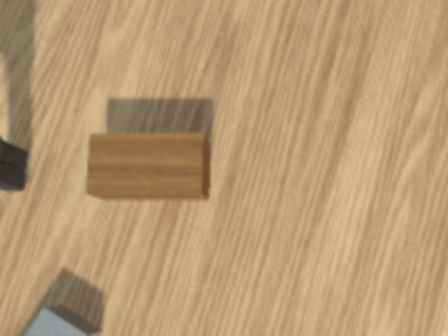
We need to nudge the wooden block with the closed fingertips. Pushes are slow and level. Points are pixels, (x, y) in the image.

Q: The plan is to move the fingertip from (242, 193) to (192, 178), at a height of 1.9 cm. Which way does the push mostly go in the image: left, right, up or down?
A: left

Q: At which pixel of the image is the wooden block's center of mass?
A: (151, 167)

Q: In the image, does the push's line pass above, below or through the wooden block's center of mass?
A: Through it

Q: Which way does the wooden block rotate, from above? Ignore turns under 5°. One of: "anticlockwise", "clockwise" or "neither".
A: neither
